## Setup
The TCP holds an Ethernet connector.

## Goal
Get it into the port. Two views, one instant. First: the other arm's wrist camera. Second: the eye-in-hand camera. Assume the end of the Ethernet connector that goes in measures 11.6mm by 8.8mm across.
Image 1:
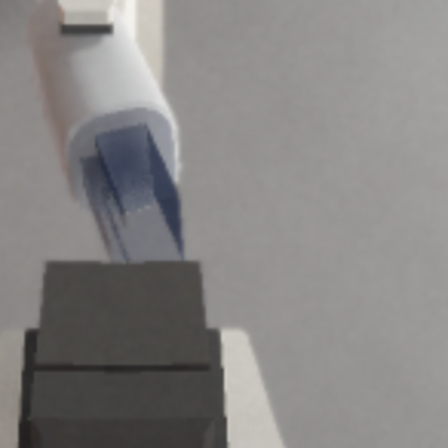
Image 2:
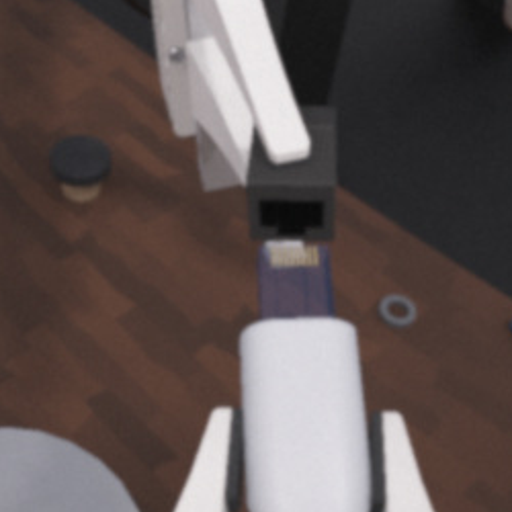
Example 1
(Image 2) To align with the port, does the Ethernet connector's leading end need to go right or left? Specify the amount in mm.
left, 0.5 mm
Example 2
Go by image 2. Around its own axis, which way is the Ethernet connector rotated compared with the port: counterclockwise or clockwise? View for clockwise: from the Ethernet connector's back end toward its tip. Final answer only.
clockwise
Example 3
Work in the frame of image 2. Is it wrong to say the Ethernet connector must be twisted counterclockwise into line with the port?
No
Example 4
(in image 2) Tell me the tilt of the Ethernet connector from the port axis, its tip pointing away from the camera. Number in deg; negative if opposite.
-14
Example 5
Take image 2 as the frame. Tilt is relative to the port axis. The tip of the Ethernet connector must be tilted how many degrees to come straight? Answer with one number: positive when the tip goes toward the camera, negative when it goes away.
-14°
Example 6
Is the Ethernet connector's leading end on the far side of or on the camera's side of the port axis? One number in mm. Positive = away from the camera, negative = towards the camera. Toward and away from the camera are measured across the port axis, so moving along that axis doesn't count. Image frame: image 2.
-3.9
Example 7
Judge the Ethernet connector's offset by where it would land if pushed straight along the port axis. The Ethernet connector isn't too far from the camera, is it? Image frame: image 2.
No, it isn't.
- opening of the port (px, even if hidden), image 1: [122, 318]
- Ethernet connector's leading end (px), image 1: [156, 239]
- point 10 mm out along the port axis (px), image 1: [122, 261]
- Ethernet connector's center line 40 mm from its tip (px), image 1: [80, 59]
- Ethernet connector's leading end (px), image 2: [292, 253]
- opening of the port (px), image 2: [291, 214]
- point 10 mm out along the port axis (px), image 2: [289, 253]
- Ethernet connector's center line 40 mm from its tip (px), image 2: [308, 486]
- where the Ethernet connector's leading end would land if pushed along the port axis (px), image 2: [294, 199]
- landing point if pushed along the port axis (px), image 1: [159, 313]
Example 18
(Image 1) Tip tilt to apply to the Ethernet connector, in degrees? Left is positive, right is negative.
+14°
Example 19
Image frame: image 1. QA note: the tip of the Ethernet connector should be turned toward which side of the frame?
Left
